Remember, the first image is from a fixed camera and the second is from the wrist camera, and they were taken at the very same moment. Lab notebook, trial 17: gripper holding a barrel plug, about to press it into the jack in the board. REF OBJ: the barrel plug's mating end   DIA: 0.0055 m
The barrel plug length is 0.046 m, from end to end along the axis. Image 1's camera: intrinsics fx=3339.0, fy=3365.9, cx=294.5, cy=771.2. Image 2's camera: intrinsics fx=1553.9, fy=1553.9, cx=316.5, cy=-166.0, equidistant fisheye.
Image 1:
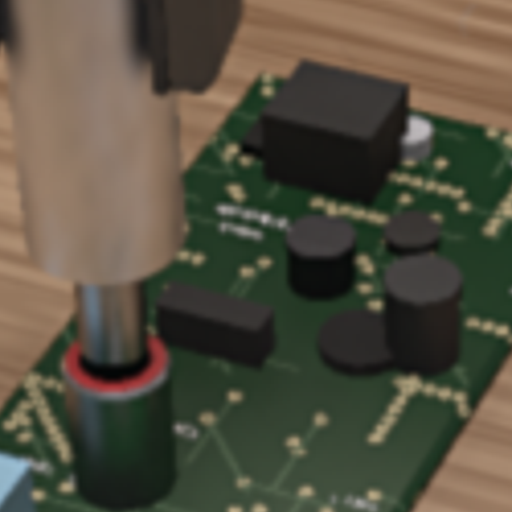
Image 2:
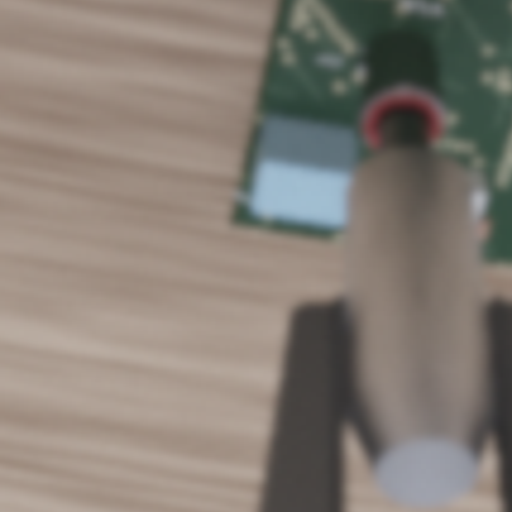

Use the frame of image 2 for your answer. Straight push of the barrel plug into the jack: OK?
Yes. It's lined up and straight, so slide it straight in.
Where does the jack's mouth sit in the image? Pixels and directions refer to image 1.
(115, 360)
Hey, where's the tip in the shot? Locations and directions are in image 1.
(114, 350)
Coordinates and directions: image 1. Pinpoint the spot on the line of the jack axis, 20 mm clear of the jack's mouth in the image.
(98, 145)
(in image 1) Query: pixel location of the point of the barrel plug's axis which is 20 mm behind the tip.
(97, 134)
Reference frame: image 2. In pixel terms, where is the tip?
(404, 131)
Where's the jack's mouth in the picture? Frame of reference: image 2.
(403, 125)
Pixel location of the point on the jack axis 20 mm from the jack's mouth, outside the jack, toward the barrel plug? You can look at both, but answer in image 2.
(412, 253)
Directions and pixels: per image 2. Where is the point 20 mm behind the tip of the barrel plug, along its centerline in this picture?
(412, 260)
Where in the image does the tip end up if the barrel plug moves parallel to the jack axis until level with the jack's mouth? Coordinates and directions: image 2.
(403, 125)
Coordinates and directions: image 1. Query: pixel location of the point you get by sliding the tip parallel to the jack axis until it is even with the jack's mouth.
(115, 360)
